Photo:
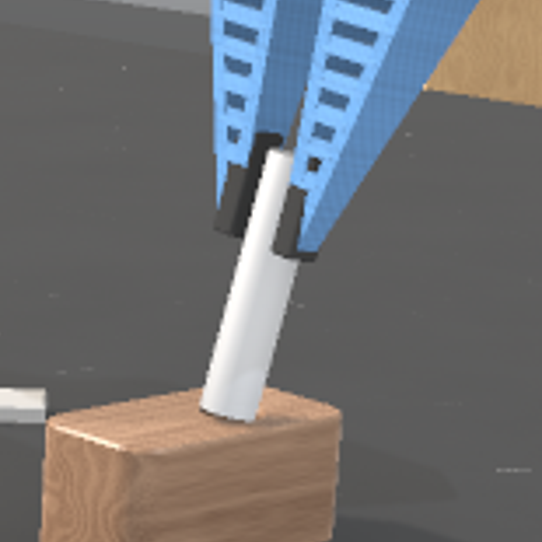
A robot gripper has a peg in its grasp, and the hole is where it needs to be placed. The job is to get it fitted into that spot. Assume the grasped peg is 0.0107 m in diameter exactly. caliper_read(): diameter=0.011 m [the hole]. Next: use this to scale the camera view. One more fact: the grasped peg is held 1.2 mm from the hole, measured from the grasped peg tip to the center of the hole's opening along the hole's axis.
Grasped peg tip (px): (227, 411)
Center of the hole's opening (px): (232, 411)
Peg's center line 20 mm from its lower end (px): (255, 309)
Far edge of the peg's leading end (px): (227, 406)
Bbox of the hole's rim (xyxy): [204, 404, 261, 418]
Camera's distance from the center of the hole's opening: 61.6 cm
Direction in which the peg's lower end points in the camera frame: [-0.24, 0.94, 0.26]
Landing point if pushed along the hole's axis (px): (226, 418)
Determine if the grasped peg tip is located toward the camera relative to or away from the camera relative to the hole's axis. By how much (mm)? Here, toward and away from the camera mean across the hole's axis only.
Unclear from this view: somewhere between 8.0 mm toward and 4.0 mm away. I'd look again from closer, or from another side.
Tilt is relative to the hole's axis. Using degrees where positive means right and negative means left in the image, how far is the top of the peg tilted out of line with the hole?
11°
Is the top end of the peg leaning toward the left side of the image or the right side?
Right side
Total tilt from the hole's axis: 12°
